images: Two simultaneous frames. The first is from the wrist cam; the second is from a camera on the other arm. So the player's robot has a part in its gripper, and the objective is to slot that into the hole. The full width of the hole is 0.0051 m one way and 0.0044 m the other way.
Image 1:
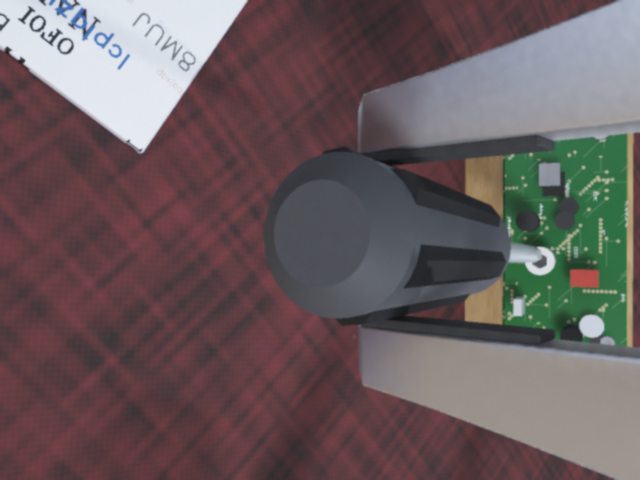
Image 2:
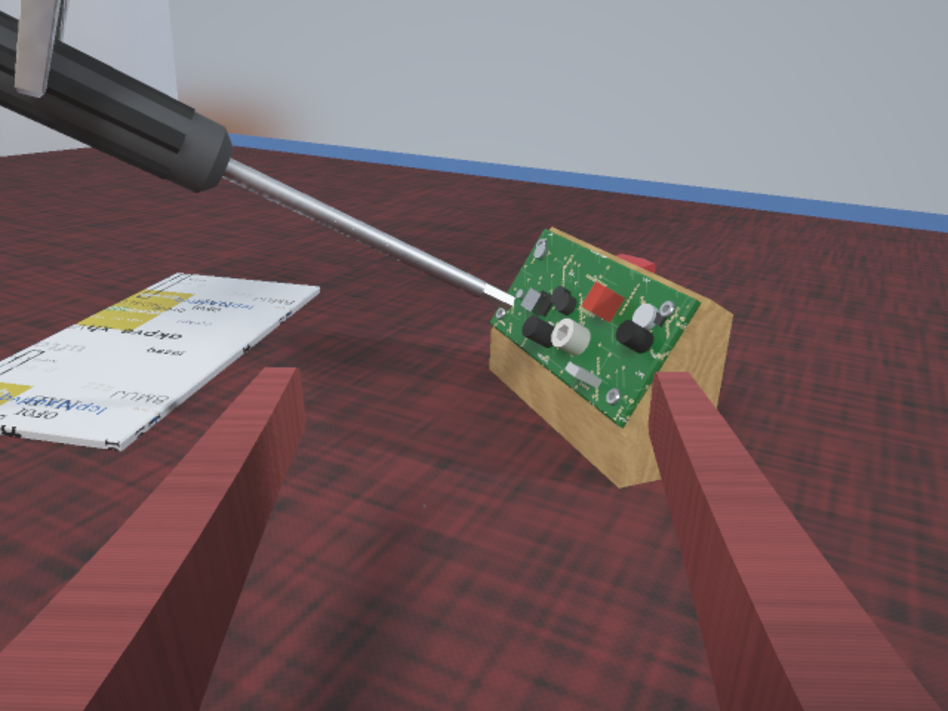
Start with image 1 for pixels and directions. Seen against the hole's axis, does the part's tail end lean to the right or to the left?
Left
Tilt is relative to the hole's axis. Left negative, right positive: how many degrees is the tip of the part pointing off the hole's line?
3°
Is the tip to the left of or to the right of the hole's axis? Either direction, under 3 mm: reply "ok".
ok
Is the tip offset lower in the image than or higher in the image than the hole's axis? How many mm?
Higher, 2 mm
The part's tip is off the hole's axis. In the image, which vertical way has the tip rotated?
Down
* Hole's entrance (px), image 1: [539, 261]
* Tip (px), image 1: [534, 254]
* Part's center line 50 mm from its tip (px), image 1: [500, 251]
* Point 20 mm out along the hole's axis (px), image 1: [533, 263]
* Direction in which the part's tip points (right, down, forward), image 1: [0.46, 0.04, 0.89]
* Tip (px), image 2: [510, 303]
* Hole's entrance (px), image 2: [562, 332]
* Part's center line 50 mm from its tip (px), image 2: [345, 224]
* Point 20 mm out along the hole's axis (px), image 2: [508, 303]
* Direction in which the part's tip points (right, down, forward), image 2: [0.81, 0.34, 0.48]
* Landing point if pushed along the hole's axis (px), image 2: [558, 329]
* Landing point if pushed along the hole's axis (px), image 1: [539, 253]
